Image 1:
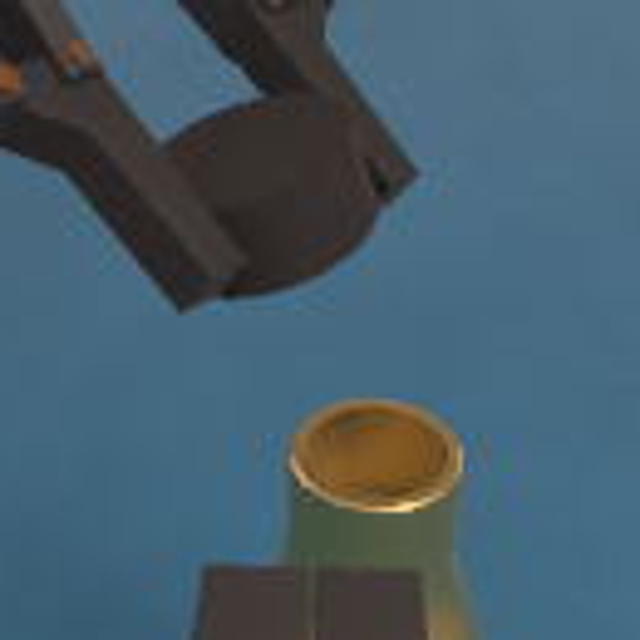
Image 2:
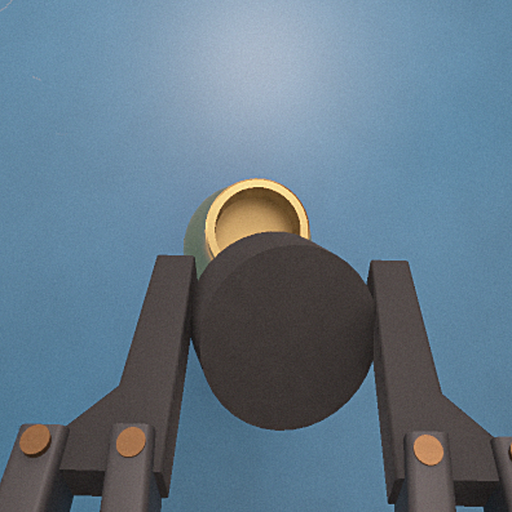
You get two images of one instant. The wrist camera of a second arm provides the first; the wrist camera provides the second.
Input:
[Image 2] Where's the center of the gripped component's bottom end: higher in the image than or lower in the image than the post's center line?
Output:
lower
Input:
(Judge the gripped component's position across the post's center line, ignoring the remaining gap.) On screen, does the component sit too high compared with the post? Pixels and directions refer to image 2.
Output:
No
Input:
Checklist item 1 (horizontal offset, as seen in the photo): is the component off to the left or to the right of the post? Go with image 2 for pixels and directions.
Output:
Right
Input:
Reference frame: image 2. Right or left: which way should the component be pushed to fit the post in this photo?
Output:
It should be pushed to the left.
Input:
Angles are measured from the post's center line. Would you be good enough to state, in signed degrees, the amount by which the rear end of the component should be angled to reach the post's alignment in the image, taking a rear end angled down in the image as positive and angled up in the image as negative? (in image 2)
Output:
-16°
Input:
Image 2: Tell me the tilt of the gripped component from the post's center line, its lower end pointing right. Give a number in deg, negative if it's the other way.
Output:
-10
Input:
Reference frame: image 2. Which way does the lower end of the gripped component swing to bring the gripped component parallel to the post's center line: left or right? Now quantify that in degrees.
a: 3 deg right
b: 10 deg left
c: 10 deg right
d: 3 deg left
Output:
c
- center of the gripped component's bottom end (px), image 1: (274, 236)
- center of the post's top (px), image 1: (376, 450)
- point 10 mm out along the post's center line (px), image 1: (379, 402)
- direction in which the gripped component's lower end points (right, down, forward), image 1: [0.29, 0.83, 0.47]
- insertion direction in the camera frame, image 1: [-0.03, 0.86, 0.52]
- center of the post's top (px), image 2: (258, 229)
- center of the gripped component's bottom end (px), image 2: (270, 312)
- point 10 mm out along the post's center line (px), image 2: (260, 224)
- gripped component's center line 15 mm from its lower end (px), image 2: (290, 335)
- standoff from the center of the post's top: 33.2 mm
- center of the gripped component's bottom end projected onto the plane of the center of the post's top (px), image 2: (259, 312)
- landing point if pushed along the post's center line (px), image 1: (270, 400)
